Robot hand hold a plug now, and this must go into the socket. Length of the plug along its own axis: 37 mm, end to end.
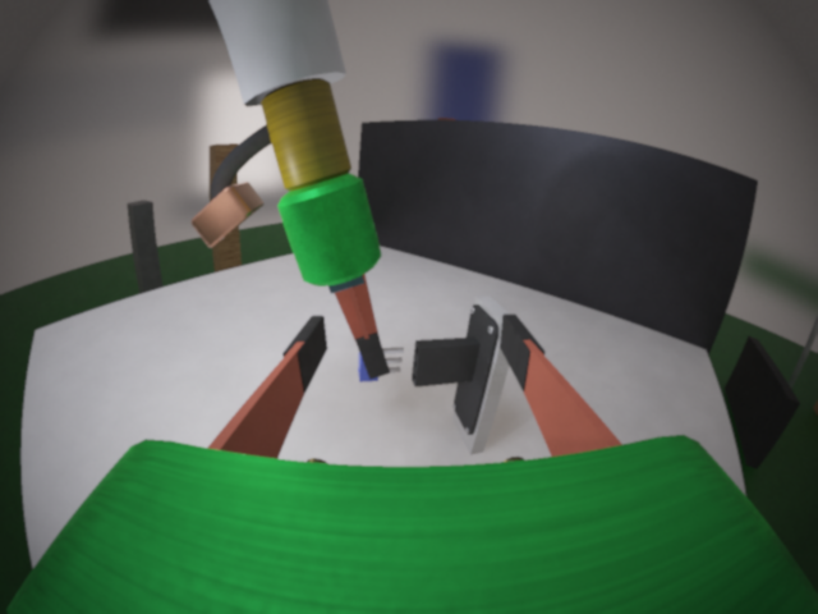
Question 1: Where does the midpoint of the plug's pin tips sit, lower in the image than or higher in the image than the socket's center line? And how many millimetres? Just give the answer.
4.2 mm higher

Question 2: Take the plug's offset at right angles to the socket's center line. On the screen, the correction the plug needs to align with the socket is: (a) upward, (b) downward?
(b) downward

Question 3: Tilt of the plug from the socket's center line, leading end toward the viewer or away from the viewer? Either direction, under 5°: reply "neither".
neither

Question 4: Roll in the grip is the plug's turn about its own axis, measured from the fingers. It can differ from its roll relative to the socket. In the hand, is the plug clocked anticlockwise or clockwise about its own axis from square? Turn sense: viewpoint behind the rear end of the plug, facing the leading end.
clockwise

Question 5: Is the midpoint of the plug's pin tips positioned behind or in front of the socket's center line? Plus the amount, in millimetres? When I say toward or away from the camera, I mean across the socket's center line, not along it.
Unclear from this view: probably between 31.0 mm behind and 47.0 mm behind. A closer look or another angle would help.

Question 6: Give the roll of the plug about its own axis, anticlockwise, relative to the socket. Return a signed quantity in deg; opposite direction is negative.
-12
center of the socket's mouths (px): (415, 364)
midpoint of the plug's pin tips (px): (401, 359)
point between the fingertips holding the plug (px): (377, 366)
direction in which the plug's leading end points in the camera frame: [0.97, -0.02, 0.25]

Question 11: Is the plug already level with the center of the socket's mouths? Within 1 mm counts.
yes
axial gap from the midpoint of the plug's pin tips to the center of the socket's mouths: 0.2 mm
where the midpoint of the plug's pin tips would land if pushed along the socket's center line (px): (401, 359)
